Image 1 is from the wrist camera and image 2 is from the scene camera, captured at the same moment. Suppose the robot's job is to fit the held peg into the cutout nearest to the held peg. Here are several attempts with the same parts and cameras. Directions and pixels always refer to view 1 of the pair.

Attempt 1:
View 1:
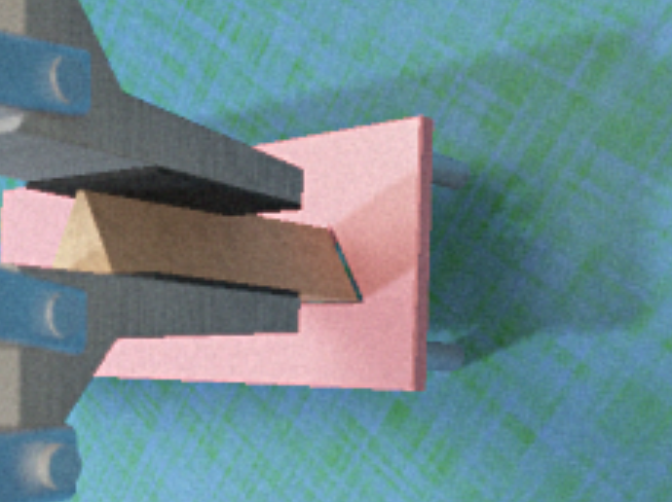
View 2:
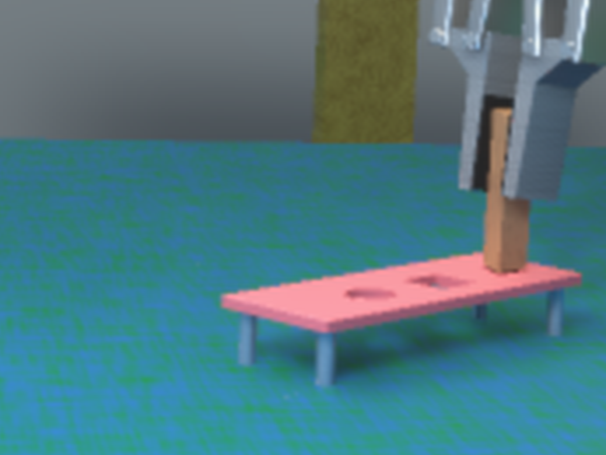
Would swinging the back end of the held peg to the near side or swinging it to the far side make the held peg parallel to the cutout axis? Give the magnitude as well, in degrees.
0°

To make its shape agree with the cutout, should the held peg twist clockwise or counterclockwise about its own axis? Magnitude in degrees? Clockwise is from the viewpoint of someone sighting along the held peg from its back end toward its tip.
0°
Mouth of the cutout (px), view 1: (328, 277)

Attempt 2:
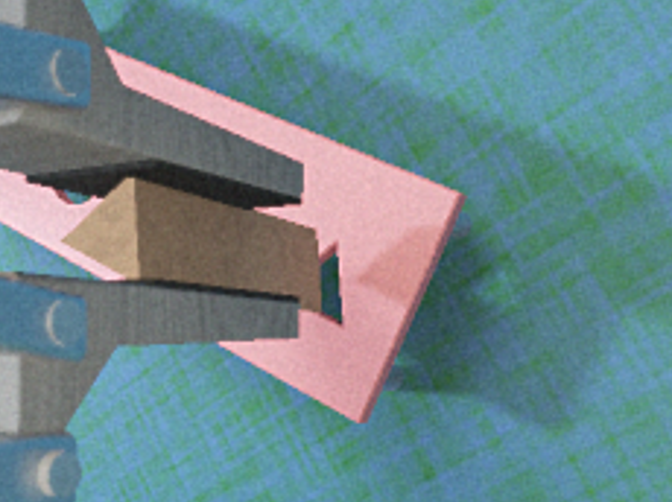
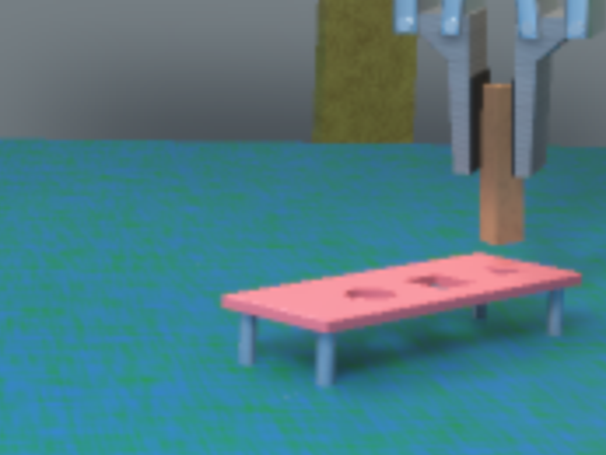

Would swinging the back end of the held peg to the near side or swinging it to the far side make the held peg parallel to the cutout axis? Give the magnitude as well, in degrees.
1° to the far side

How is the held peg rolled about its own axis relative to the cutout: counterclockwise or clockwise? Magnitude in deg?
0°
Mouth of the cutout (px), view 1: (317, 287)

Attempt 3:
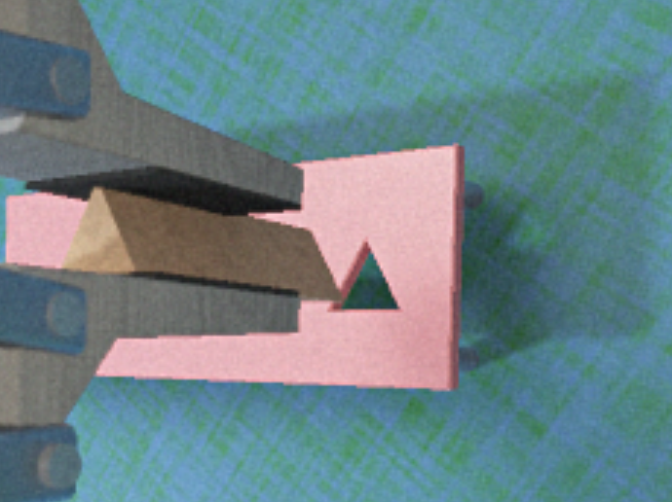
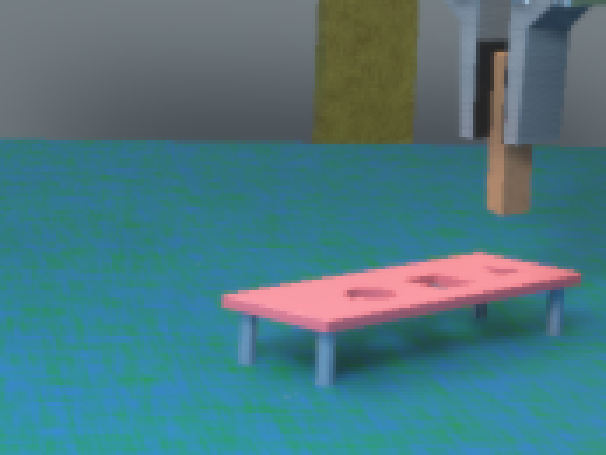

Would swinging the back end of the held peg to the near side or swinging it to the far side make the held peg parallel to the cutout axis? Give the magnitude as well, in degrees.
0°

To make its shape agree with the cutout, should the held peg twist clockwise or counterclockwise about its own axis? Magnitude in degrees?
0°
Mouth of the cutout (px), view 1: (364, 286)
